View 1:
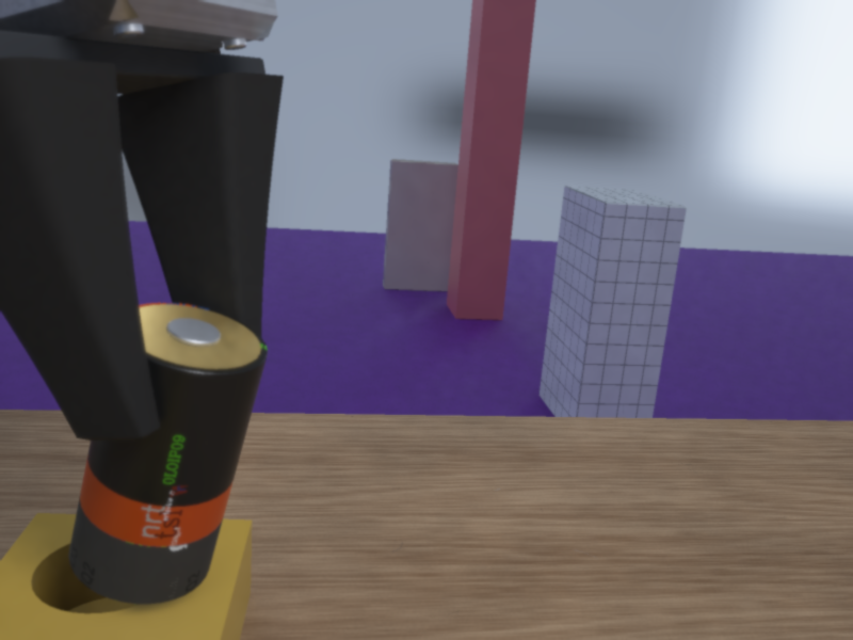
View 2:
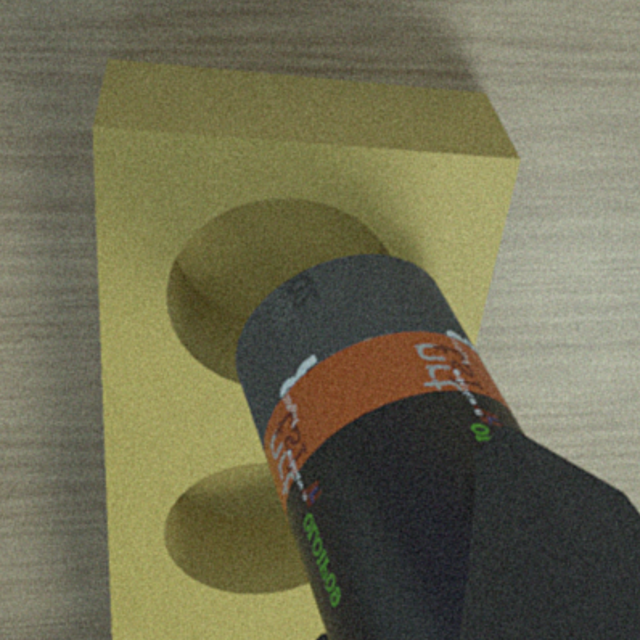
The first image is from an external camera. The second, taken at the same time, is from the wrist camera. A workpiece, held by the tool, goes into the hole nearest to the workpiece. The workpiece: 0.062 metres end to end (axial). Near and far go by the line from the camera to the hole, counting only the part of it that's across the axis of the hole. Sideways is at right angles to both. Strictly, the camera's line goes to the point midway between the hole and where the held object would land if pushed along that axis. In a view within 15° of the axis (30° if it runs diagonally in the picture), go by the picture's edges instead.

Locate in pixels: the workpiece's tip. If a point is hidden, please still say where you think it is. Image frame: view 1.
[141, 556]
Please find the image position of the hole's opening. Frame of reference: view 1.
[109, 569]
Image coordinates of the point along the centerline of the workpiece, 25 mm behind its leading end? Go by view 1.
[161, 471]
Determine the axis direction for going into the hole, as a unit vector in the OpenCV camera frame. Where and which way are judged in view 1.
[-0.07, 0.96, 0.27]
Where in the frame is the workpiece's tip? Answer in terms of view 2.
[342, 340]
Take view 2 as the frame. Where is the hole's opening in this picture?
[284, 300]
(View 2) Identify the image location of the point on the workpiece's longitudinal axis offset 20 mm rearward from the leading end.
[387, 437]
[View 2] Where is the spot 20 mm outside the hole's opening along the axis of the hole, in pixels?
[292, 384]
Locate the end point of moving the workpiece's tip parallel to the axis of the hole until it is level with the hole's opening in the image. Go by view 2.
[339, 317]
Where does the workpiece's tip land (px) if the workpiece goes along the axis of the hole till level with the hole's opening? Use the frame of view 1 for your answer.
[142, 577]
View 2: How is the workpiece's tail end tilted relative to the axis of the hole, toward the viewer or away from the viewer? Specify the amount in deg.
8 degrees away
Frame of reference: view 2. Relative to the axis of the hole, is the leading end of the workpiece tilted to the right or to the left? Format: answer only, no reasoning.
Left
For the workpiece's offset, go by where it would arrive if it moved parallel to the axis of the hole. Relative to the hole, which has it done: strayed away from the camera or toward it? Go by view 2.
away
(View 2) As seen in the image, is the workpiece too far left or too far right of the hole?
Too far right
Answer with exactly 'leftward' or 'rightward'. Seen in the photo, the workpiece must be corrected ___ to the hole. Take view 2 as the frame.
leftward
